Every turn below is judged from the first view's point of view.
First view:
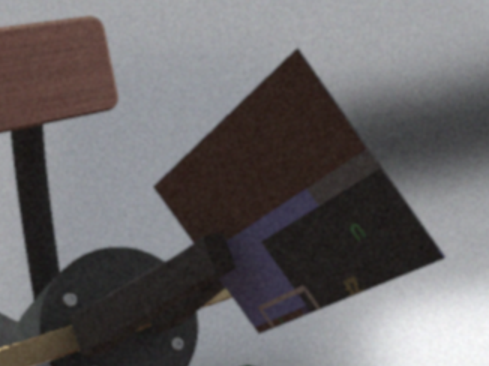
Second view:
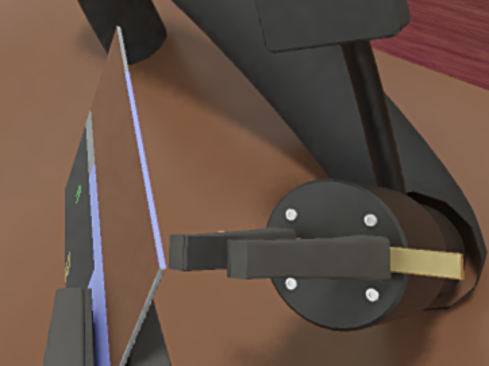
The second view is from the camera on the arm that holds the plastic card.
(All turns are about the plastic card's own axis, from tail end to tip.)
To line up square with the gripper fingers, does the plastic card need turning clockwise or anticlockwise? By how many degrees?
18 degrees clockwise
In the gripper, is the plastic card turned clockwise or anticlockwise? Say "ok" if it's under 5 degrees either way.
Anticlockwise
